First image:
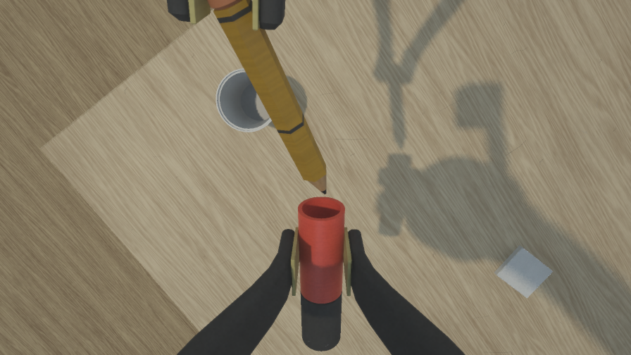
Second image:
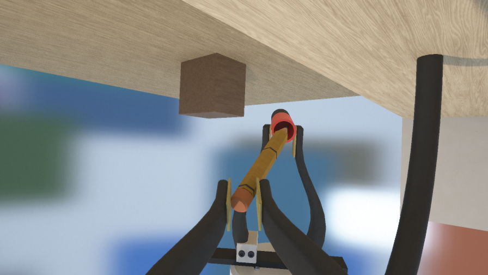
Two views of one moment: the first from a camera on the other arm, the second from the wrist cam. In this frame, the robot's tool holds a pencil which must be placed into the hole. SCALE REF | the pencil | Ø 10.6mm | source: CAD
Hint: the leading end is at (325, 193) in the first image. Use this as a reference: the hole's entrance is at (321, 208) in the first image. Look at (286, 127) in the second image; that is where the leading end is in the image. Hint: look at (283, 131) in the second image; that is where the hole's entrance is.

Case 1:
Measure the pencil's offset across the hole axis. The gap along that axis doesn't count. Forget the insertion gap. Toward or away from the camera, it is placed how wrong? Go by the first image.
Too far away from the camera
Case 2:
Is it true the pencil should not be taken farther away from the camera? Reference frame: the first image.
Yes
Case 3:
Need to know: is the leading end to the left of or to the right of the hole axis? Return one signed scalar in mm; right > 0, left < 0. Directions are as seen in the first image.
1.6
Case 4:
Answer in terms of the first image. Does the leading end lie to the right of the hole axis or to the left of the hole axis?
Right
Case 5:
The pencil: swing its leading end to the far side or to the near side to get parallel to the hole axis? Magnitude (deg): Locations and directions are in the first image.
Near side, 20 deg
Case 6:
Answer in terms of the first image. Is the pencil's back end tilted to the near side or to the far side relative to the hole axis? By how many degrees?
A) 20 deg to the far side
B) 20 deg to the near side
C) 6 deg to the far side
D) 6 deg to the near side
B
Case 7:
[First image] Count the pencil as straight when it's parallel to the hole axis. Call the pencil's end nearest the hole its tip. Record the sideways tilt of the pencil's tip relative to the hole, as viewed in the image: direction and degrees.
Right, 19°
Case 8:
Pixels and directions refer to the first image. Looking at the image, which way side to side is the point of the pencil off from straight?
Right
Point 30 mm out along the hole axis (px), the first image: (321, 137)
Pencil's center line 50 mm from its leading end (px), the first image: (275, 92)
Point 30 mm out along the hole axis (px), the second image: (285, 139)
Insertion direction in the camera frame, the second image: [0.09, -0.22, 0.97]
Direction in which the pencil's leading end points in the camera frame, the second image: [0.40, -0.50, 0.76]
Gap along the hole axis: 4.7 mm
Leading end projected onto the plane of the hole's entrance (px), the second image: (286, 126)
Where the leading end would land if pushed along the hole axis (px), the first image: (325, 203)
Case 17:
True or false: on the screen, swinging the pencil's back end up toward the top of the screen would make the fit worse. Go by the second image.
False
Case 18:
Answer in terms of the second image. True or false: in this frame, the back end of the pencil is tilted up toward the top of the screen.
False
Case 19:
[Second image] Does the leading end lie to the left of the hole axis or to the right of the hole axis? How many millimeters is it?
Right, 1.7 mm
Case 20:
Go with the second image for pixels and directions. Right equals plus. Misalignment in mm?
1.7 mm
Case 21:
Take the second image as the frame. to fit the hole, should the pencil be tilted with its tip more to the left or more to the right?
left
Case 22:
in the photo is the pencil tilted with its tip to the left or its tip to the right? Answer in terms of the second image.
right
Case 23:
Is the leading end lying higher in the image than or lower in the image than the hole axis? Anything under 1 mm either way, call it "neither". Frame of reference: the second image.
Higher
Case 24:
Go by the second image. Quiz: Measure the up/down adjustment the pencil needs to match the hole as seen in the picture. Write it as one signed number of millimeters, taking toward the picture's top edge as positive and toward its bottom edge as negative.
-3.8 mm
